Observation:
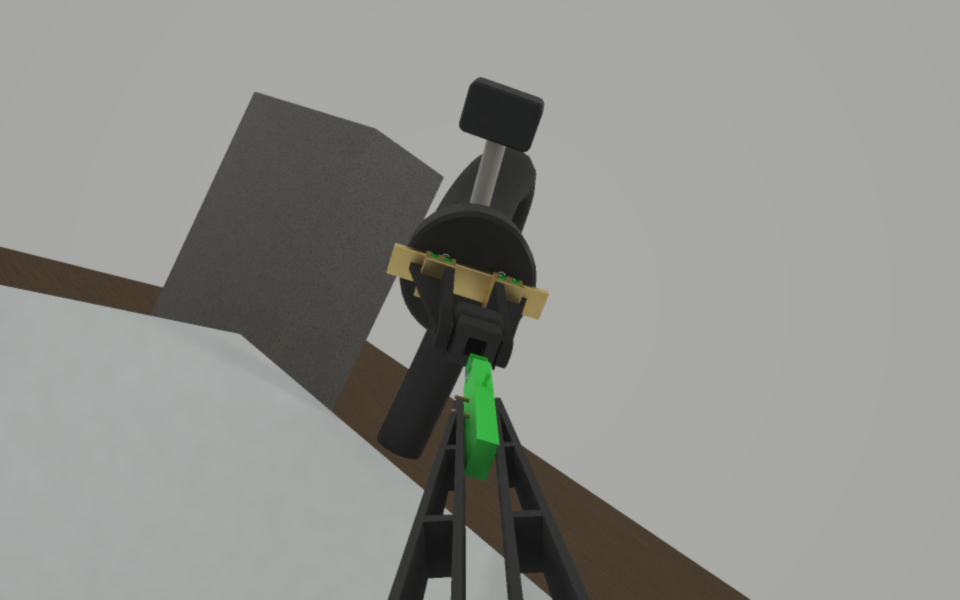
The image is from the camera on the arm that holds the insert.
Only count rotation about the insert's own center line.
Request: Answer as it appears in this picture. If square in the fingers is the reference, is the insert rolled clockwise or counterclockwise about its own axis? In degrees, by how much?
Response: Clockwise, 21°
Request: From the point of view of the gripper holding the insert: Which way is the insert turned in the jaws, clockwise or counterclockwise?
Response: Clockwise
